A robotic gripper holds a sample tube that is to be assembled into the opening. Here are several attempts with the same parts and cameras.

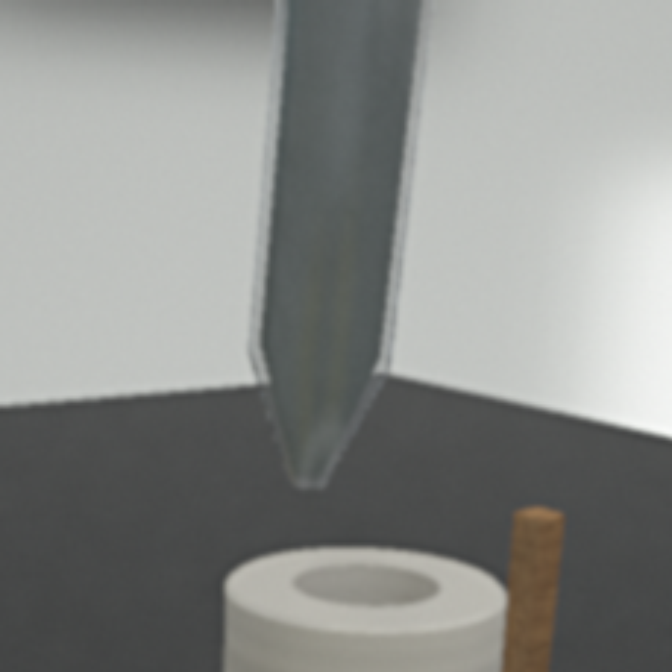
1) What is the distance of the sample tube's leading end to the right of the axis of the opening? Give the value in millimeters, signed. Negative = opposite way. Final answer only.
-5
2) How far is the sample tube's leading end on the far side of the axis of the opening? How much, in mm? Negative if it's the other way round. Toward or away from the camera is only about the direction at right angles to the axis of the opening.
5
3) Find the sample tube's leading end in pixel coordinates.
(306, 484)
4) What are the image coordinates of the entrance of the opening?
(366, 584)
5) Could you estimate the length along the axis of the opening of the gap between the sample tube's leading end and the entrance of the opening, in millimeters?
7 mm

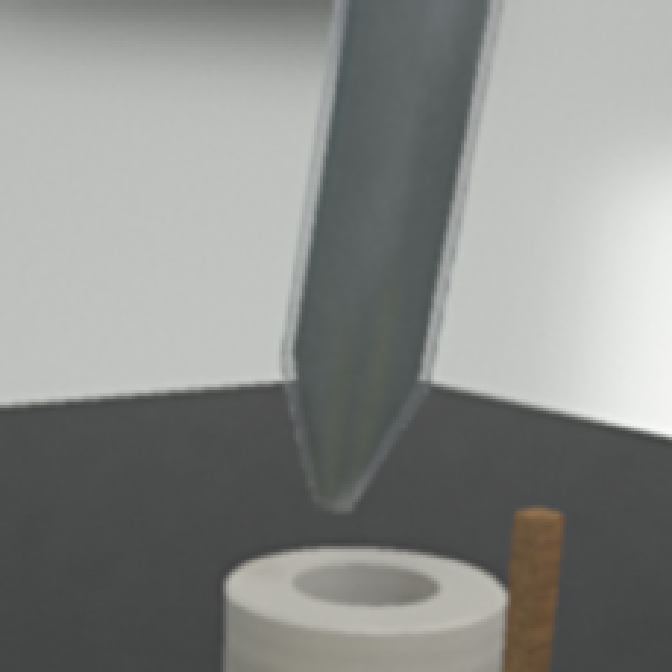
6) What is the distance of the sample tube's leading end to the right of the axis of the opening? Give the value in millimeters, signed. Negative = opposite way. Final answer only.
-3
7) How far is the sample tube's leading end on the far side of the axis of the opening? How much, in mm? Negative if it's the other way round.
-4
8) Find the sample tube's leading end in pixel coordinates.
(331, 507)
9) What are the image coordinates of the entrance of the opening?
(366, 584)
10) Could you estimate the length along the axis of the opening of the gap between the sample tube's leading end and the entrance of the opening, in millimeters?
7 mm

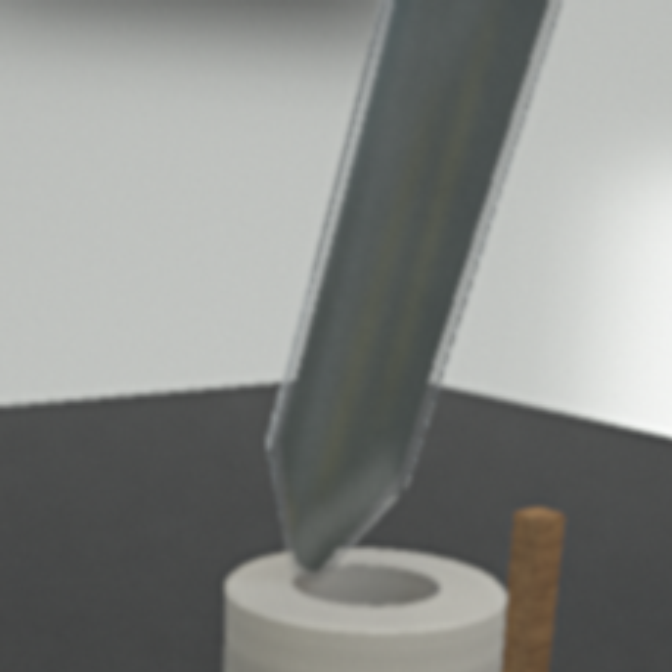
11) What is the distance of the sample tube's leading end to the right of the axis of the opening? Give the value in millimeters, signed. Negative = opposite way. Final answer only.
-5
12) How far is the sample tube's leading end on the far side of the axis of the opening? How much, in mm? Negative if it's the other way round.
1
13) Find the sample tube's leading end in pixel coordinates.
(306, 571)
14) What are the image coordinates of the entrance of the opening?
(366, 584)
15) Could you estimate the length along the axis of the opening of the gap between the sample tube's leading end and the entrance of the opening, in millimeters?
1 mm

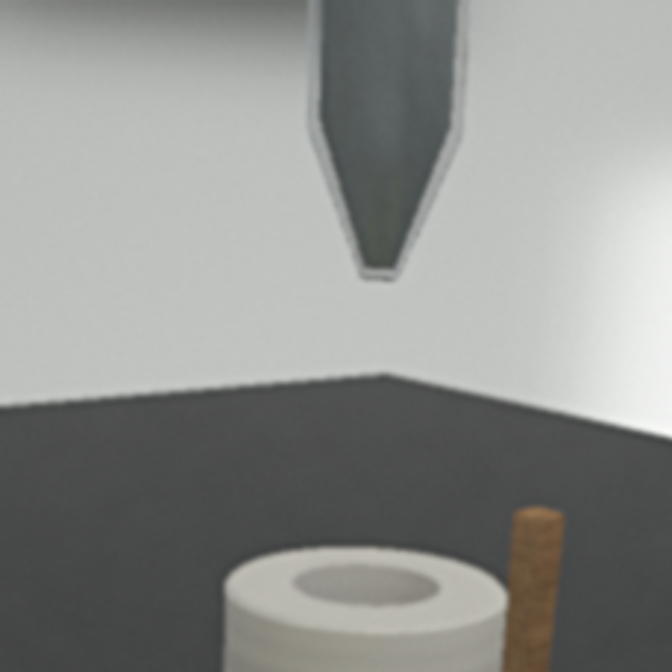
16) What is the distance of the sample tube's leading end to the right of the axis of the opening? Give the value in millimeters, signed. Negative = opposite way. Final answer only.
0
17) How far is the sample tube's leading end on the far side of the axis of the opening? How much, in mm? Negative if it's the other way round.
0
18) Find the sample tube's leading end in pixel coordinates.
(379, 279)
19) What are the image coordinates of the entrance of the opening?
(366, 584)
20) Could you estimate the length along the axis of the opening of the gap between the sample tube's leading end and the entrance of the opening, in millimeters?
25 mm

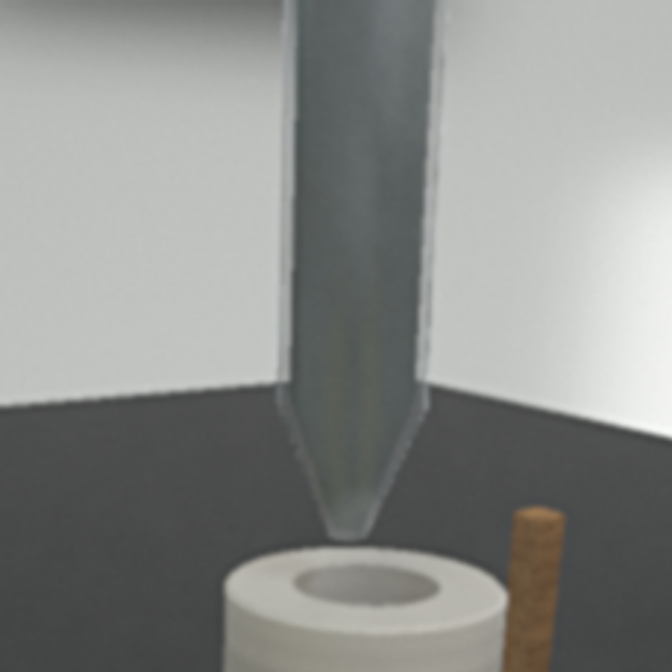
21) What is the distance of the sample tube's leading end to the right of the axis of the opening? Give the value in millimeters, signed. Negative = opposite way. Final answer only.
-2
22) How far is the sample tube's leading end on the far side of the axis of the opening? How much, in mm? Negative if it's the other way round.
-2
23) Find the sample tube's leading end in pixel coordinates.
(347, 536)
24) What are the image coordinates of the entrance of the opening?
(366, 584)
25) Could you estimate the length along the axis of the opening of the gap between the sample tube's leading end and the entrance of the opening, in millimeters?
5 mm

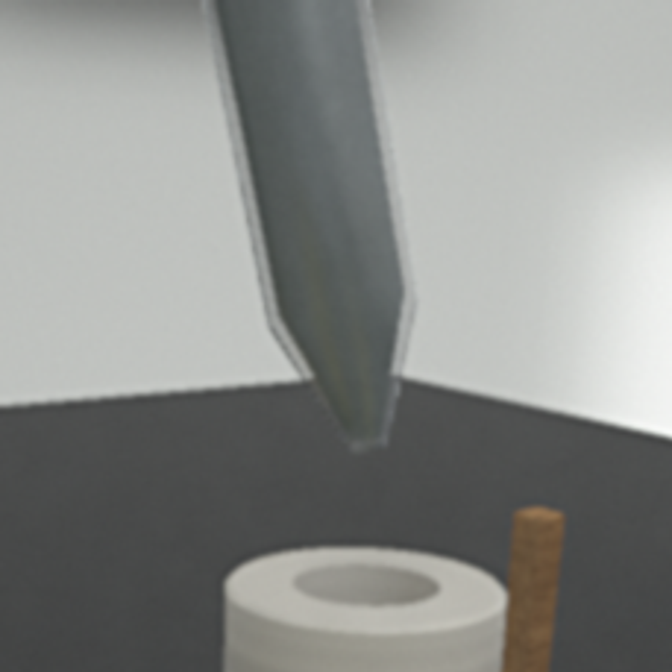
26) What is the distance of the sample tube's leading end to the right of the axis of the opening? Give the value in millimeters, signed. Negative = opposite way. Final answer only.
0
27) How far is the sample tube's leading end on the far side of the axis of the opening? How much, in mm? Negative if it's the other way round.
-2
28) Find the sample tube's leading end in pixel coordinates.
(367, 447)
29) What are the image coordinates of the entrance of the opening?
(366, 584)
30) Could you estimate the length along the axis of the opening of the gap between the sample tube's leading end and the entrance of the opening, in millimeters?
12 mm

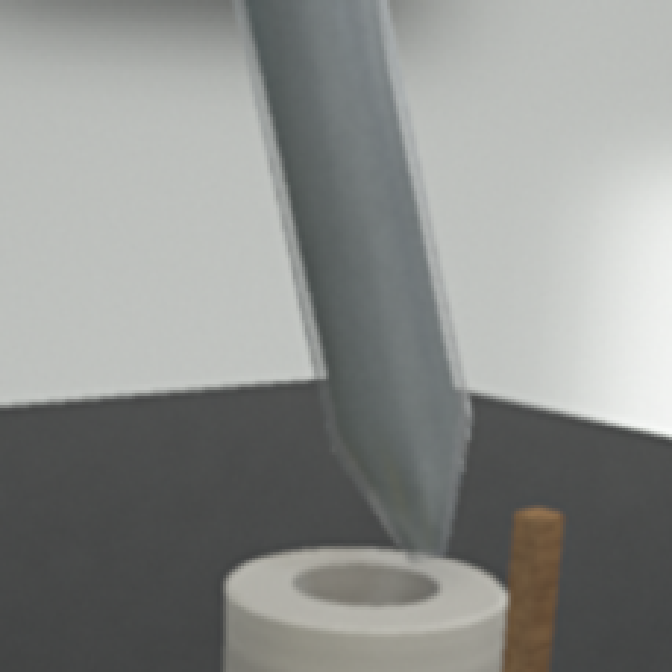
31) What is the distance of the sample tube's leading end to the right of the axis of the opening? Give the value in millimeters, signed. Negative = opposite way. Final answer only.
5
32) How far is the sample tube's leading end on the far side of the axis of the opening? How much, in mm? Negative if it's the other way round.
-1
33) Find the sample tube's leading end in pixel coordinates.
(428, 559)
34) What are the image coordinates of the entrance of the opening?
(366, 584)
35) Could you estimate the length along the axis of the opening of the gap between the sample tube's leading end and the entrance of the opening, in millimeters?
3 mm

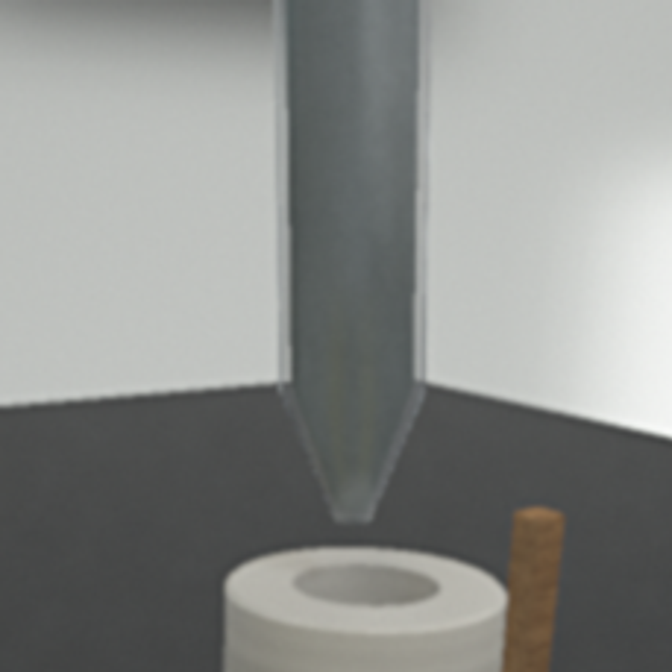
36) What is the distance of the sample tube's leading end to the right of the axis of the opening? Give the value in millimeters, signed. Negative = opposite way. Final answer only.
-1
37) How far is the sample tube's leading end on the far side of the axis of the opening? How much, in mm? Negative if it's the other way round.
1
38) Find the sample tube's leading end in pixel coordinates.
(352, 520)
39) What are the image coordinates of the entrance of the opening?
(366, 584)
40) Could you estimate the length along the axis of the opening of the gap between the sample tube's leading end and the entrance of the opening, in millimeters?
5 mm
